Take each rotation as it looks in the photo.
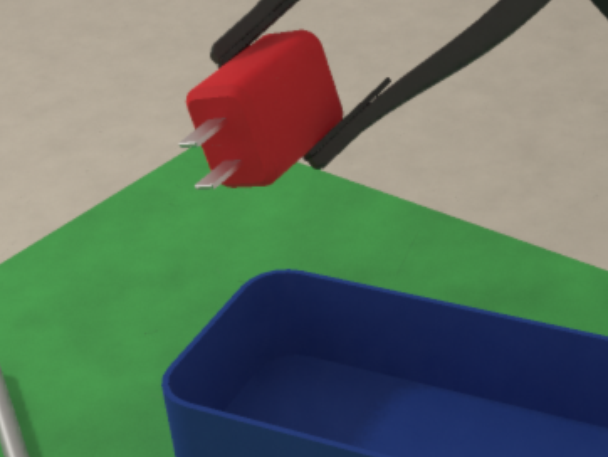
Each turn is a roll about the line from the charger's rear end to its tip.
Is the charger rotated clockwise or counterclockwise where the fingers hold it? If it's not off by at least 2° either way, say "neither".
Clockwise
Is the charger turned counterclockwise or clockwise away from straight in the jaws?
Clockwise
